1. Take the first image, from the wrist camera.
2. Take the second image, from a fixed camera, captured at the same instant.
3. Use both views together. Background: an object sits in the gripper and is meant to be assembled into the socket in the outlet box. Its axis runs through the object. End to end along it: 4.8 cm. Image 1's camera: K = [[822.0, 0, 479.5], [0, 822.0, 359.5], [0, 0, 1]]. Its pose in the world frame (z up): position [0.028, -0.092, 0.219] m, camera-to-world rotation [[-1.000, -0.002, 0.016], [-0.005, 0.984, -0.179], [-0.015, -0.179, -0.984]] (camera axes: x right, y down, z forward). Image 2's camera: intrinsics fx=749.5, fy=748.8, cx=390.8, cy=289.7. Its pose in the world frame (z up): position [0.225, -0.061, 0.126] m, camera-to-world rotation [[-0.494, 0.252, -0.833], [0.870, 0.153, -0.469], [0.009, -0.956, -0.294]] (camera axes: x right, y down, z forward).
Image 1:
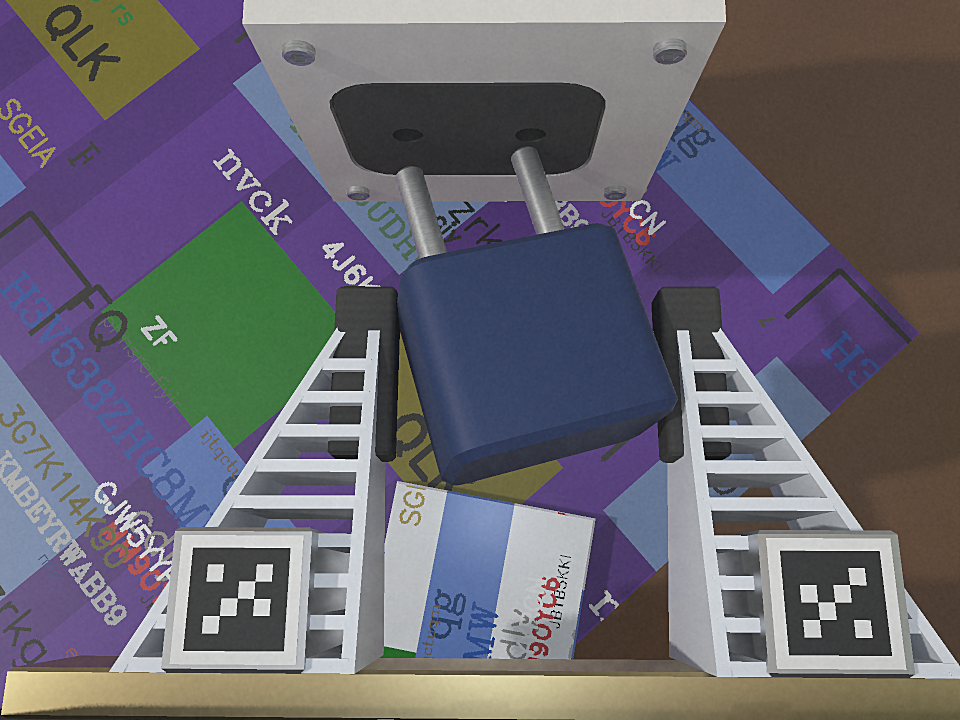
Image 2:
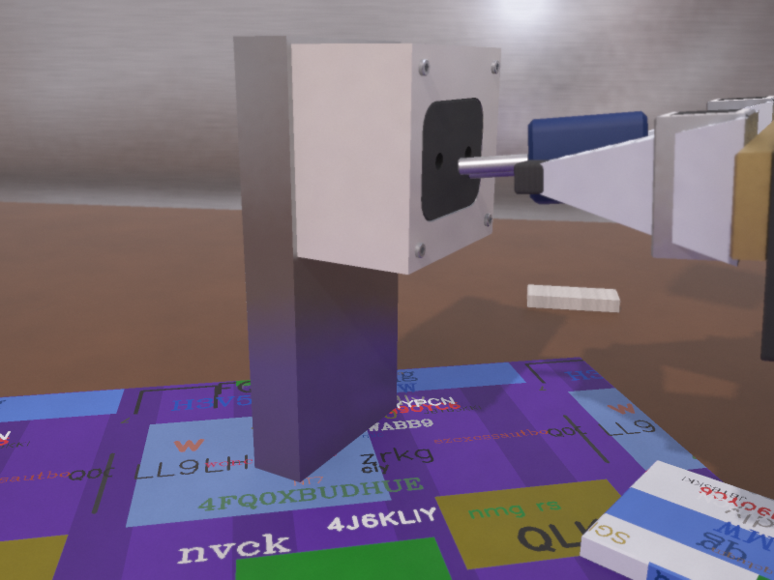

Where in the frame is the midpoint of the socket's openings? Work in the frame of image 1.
(469, 135)

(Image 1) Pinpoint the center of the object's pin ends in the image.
(466, 162)

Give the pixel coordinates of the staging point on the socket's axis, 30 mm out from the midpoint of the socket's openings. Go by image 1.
(467, 324)

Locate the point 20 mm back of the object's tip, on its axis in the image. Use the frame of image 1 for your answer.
(502, 275)

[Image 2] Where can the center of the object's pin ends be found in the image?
(463, 169)

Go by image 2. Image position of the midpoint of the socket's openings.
(454, 157)

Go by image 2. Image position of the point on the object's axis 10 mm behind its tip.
(499, 166)

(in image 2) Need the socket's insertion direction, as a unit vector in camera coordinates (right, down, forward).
[-0.87, -0.15, 0.47]

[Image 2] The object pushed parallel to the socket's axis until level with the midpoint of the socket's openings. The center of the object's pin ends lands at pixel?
(453, 168)

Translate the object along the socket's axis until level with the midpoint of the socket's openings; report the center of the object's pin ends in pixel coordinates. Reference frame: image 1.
(466, 143)

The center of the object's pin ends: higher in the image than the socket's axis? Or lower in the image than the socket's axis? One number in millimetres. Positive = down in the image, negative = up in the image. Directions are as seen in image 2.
2.9

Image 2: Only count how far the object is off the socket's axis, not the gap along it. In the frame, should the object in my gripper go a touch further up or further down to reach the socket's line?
up

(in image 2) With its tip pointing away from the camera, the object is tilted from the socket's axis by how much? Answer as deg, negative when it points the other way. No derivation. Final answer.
-15.7

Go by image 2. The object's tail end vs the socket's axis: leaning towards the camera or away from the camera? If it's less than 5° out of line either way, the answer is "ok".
away

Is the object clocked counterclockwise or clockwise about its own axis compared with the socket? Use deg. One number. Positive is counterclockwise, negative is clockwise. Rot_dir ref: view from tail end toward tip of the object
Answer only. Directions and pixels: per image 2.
-10.7

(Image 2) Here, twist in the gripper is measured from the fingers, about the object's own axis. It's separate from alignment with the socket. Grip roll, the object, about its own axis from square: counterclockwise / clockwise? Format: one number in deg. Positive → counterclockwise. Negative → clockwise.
-9.8

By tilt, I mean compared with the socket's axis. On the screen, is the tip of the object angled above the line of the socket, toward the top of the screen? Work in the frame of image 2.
No

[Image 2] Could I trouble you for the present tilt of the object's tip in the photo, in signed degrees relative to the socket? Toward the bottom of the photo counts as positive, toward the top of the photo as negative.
+8.1°
